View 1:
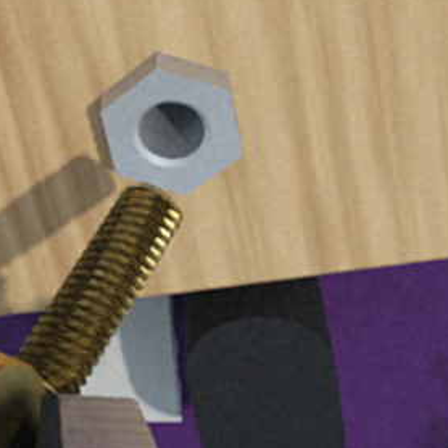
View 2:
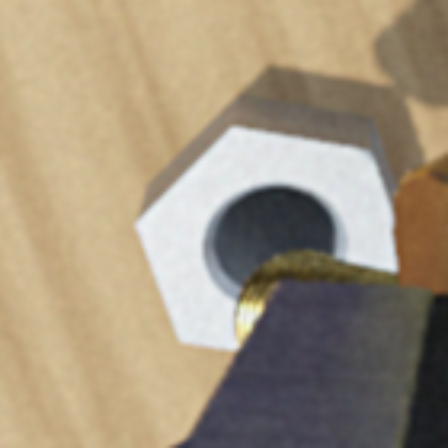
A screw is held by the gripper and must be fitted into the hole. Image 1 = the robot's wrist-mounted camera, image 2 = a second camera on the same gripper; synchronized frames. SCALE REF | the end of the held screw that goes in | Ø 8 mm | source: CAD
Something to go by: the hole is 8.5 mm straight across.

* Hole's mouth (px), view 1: (171, 133)
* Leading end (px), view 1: (154, 203)
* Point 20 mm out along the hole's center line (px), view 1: (171, 227)
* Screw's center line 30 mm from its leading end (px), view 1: (17, 423)
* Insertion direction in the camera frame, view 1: [0.11, -0.42, 0.90]
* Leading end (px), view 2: (290, 315)
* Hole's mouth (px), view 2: (275, 246)
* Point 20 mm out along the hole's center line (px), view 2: (252, 425)
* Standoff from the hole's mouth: 12 mm
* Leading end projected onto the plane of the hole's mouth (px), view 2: (301, 215)
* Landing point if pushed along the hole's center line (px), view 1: (155, 148)
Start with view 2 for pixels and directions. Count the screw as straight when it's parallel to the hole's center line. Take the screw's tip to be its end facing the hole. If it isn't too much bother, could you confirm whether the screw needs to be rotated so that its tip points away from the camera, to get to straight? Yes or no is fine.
No
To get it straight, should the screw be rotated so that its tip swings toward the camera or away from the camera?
Toward the camera
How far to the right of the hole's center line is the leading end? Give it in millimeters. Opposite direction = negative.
2
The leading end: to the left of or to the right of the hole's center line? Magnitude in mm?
Right, 2 mm
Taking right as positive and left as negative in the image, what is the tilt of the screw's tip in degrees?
-22°
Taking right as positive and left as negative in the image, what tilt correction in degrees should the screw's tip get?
22°
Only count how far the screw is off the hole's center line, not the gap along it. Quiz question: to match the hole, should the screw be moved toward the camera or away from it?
Away from it
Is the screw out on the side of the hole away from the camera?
No
